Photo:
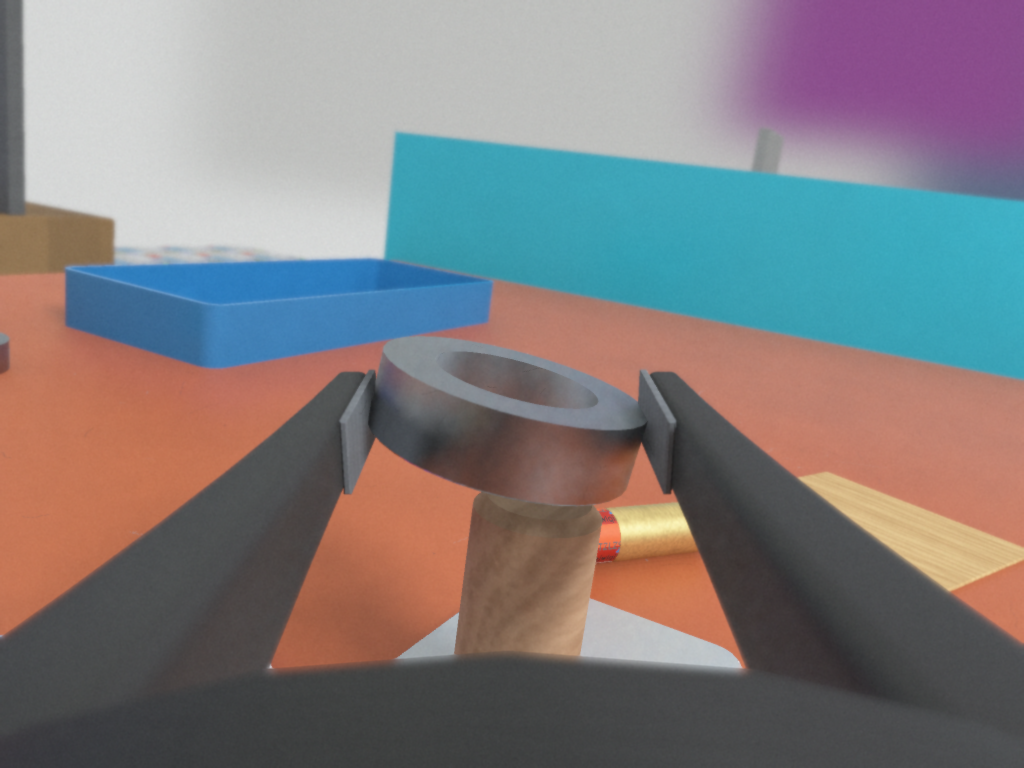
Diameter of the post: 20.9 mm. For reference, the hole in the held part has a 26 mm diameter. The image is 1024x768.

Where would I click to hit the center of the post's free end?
(539, 498)
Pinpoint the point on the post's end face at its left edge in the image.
(487, 490)
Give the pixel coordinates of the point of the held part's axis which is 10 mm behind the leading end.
(514, 387)
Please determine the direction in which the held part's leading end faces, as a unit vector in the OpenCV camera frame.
[-0.25, 0.94, 0.24]
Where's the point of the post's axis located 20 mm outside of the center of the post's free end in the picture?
(557, 377)
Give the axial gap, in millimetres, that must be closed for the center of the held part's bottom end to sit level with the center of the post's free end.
8 mm
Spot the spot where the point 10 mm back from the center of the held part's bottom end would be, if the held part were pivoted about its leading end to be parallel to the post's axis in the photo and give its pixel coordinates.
(506, 386)
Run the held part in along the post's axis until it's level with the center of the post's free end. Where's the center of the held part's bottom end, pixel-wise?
(492, 492)
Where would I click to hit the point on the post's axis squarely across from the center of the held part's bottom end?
(546, 453)
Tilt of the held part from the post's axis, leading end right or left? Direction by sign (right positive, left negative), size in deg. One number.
-7.3
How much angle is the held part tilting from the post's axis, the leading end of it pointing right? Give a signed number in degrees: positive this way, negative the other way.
-7.3
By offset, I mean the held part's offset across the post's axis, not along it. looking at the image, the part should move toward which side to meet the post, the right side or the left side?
the right side
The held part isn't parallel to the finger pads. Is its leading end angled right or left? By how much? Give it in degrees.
left, 14.7°
